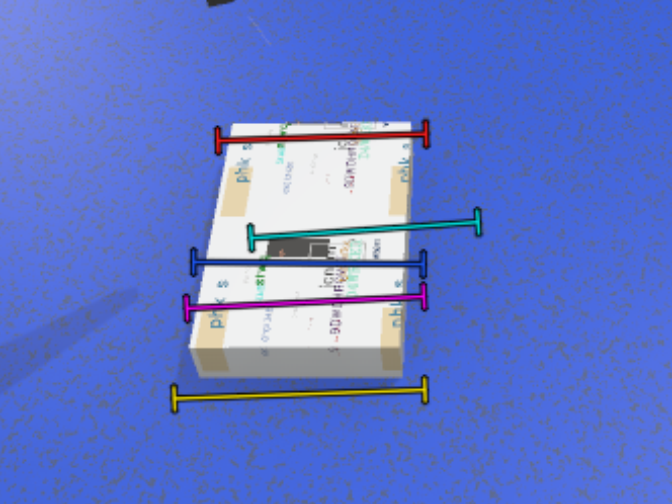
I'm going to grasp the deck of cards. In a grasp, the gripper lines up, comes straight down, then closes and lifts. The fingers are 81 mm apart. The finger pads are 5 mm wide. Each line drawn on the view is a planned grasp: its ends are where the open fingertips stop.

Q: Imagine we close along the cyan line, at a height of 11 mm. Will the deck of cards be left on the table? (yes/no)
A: yes
